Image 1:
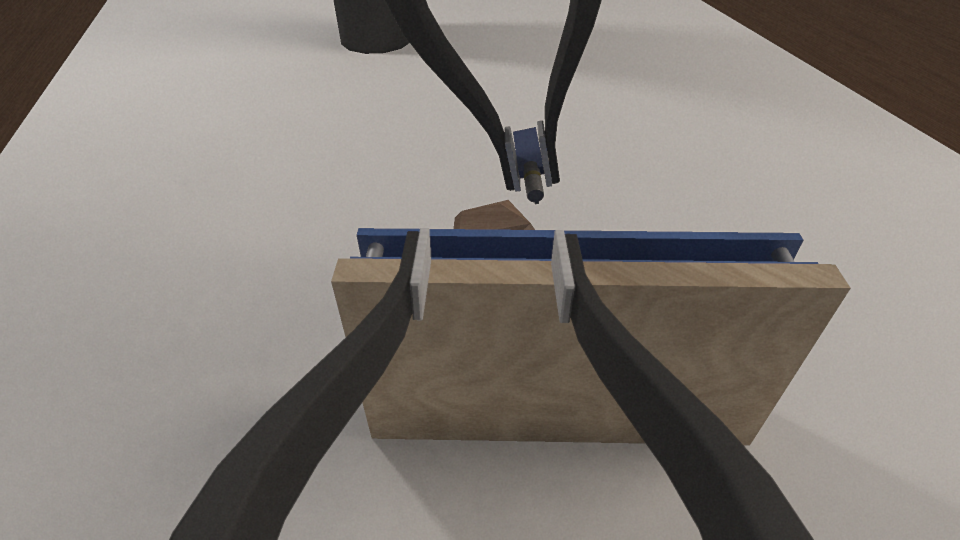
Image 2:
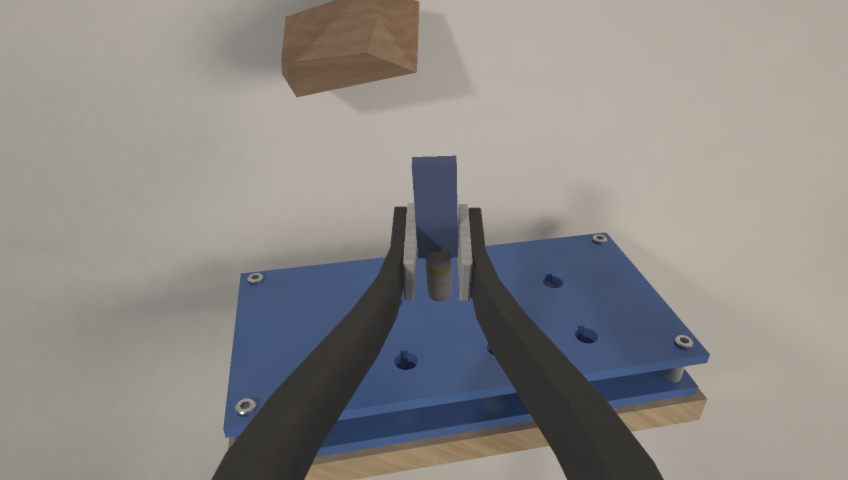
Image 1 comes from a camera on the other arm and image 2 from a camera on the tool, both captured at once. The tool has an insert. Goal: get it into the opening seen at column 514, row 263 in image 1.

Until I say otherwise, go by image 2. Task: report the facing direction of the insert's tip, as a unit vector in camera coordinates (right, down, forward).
[0.05, 0.78, 0.63]
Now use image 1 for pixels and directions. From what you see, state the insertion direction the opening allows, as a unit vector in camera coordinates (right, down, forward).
[-0.02, 0.68, -0.73]
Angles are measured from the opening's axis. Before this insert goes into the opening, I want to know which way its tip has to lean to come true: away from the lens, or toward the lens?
Toward the lens
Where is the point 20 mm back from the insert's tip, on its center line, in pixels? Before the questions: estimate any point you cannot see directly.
(529,162)
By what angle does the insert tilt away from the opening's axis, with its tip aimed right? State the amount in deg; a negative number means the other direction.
3
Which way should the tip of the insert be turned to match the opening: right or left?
Left
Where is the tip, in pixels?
(535,196)
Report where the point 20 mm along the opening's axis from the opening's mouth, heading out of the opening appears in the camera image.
(513,226)
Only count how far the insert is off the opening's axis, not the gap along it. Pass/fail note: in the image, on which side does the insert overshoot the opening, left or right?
Right
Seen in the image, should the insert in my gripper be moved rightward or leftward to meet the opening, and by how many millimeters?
Leftward, 8.8 mm
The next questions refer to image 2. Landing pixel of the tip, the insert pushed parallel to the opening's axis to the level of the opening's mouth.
(438,373)
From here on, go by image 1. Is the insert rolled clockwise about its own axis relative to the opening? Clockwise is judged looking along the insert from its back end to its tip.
Yes
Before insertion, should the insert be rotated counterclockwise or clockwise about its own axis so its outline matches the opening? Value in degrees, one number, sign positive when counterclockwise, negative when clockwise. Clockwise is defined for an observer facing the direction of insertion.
12
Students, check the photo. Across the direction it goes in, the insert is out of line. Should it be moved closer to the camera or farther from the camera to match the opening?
Farther
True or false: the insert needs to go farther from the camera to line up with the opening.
True
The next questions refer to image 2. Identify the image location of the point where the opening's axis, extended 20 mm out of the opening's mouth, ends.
(404,308)
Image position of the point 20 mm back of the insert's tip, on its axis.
(437,232)
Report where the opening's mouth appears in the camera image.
(406,361)
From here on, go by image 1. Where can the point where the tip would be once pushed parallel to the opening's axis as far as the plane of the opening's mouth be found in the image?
(540,249)
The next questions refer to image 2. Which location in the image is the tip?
(439,293)
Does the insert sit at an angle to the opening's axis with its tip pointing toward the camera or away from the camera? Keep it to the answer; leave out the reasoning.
Away
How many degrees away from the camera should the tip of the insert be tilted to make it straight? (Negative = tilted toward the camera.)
-6°
